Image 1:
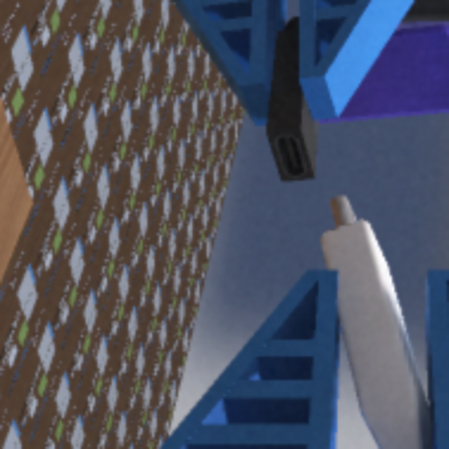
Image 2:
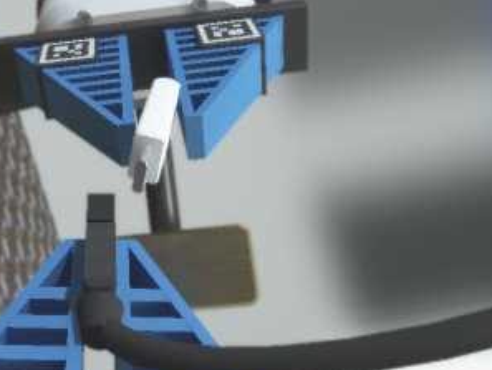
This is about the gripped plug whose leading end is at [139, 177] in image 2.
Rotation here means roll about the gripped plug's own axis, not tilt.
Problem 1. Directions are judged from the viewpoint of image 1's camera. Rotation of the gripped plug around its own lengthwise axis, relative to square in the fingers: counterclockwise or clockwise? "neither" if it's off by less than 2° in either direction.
counterclockwise
